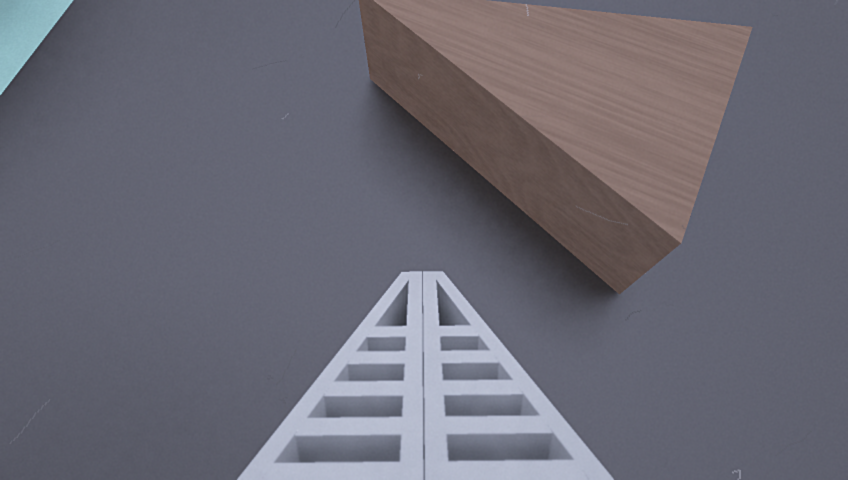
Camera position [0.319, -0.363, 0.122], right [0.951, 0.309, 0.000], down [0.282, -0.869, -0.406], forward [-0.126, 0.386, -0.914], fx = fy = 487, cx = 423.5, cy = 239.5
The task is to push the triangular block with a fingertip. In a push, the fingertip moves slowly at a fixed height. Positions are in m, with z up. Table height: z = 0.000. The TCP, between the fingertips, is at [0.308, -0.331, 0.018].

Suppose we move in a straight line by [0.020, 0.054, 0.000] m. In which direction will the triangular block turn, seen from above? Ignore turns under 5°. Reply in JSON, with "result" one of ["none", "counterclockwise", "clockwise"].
{"result": "none"}
